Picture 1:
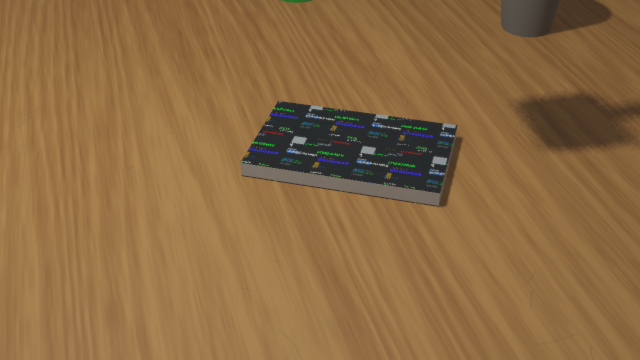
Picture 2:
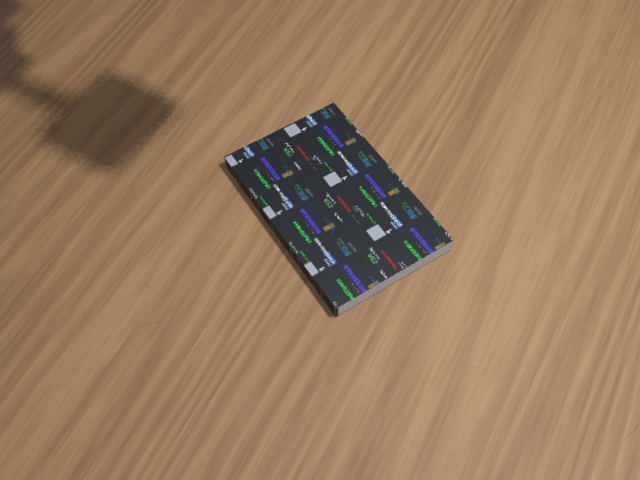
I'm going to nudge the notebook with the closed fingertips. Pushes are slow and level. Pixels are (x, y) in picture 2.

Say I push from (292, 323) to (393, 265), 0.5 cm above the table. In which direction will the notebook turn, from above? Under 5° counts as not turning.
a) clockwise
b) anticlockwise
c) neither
b
